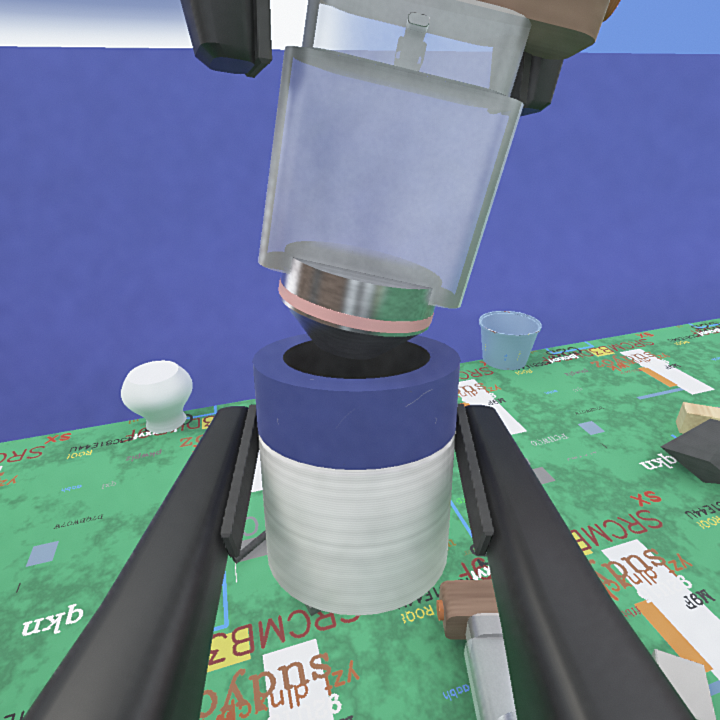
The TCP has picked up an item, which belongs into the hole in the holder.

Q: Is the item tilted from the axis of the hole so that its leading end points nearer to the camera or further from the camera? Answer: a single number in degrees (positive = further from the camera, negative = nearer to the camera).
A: 6.5
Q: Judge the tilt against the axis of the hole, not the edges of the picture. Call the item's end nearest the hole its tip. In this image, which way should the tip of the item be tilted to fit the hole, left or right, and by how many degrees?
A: Right, 12.1 degrees
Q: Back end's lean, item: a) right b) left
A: a
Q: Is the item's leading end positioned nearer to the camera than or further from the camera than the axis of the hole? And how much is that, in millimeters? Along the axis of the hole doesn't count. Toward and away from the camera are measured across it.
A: 3 mm nearer
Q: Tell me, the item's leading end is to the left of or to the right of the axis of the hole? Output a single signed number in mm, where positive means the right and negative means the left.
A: -2
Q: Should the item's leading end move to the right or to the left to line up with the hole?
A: Right
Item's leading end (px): (347, 343)
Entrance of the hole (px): (356, 354)
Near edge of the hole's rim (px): (357, 378)
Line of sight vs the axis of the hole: 73.1°
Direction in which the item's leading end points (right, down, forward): [-0.21, 0.89, 0.40]
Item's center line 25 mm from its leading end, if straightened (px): (345, 213)
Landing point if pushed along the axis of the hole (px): (347, 357)
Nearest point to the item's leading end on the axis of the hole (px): (356, 340)
